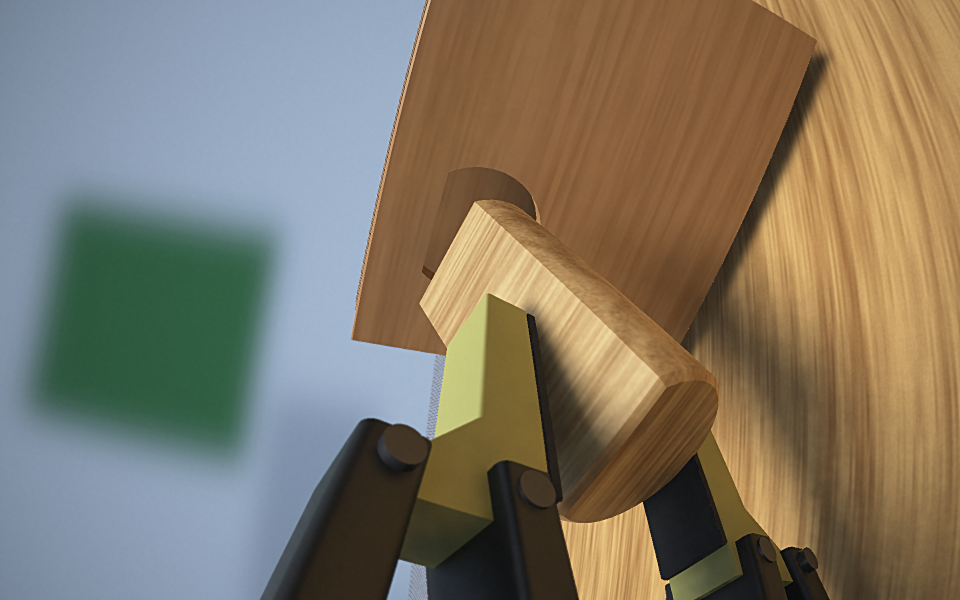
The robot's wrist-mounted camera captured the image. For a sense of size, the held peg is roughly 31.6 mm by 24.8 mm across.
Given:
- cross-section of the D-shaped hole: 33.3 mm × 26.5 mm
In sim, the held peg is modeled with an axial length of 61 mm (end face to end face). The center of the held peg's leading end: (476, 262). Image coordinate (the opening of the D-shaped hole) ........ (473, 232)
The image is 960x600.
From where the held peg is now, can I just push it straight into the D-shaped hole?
Not yet. Swing the held peg's rear end 16° left and 7° towards the camera, pivoting on its leading end. Twist it 15° counterclockwise, as seen from its rear end. Move the held peg 1 mm right and 2 mm towards the camera. Then slide it straight in.
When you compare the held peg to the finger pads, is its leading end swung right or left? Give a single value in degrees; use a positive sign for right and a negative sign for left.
-19
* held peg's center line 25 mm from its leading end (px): (529, 323)
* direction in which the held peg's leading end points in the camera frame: [-0.40, -0.53, 0.75]
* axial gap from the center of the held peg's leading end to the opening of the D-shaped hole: 12 mm
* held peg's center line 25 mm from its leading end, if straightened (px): (491, 324)
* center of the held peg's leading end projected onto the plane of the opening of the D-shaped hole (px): (471, 241)
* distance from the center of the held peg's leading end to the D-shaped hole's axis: 2 mm
